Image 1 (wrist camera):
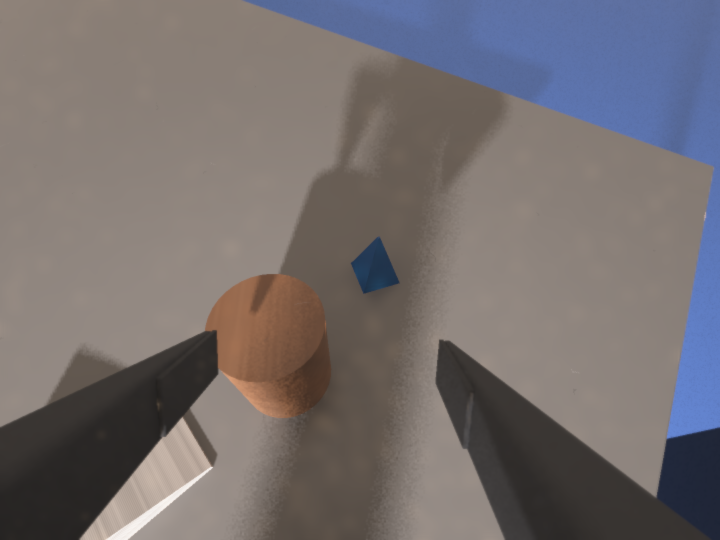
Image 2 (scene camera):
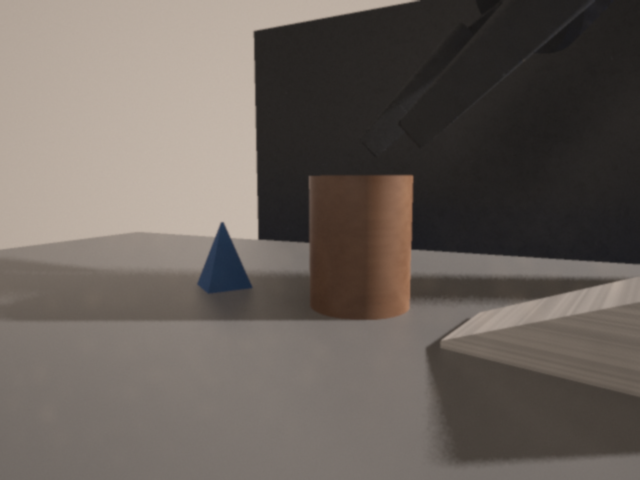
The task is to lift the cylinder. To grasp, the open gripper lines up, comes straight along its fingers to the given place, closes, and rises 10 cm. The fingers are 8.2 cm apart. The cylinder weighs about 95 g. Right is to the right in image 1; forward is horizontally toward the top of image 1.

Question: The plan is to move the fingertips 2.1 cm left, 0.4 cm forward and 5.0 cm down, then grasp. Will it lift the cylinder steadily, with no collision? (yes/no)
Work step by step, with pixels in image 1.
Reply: Open fingertips: (208, 381) and (373, 388)
Their height above the table: 3.9 cm
Way in: clear.
The fingers overlap it by 2.0 cm from their tips.
They meet a corner or a slope.
That's too steep for friction to hold.
Answer: no

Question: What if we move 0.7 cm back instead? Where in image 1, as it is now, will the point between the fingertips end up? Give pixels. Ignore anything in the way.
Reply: (326, 374)

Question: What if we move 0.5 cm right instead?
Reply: (341, 356)
